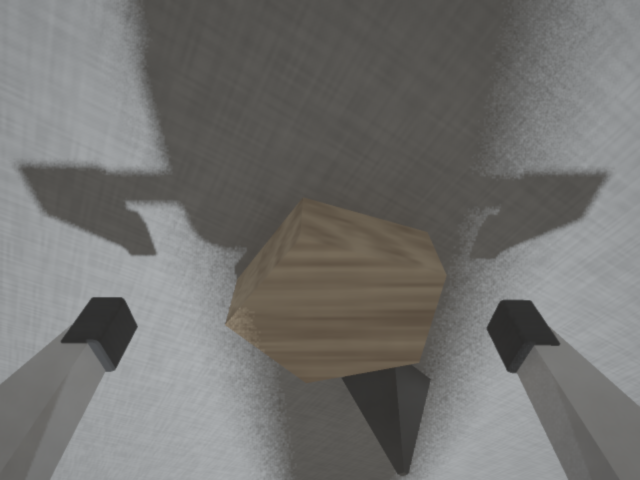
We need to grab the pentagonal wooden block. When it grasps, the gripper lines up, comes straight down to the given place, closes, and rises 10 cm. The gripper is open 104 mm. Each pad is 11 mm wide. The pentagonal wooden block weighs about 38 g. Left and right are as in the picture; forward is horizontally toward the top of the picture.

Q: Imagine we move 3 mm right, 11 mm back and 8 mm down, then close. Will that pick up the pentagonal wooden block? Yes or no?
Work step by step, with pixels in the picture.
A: Open fingertips: (163, 313) and (479, 315)
Their height above the table: 16 mm
Way in: clear.
The fingers overlap it by 5 mm from their tips.
Width at the pads: 64 mm
Once gripped, the pads press on it head-on.
Weight: about 38 g
Center of mass: (337, 300), 2 mm horizontally from the middle of where it's gripped
The pads can hold that.
Answer: Yes

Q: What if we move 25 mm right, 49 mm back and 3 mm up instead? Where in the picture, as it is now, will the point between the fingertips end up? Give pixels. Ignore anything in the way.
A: (383, 407)

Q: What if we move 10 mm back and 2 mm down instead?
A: (314, 329)

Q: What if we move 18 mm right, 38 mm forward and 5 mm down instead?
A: (387, 189)

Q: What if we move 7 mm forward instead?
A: (313, 296)
